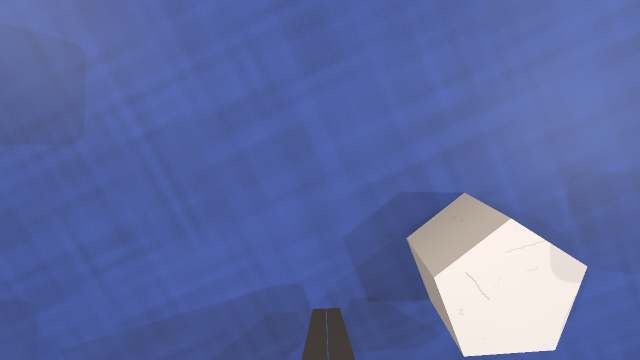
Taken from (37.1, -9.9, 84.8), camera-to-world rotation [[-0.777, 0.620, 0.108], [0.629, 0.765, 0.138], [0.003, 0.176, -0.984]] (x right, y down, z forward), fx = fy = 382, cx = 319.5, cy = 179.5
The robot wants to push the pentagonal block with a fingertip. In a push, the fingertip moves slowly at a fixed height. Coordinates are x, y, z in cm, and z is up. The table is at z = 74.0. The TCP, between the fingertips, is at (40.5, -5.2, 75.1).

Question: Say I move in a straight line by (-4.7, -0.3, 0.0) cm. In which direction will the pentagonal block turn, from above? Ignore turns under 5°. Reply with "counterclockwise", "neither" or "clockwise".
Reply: clockwise
